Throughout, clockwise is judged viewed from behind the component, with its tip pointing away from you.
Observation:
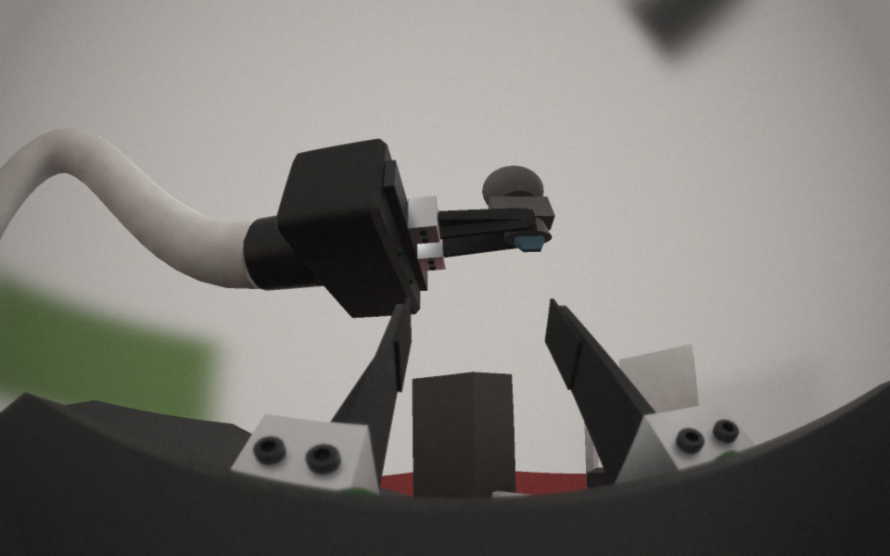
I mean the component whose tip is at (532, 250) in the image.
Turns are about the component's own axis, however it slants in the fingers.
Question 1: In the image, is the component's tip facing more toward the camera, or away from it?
toward

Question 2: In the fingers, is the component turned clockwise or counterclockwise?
counterclockwise

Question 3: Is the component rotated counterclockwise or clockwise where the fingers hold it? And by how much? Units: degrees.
8 deg counterclockwise
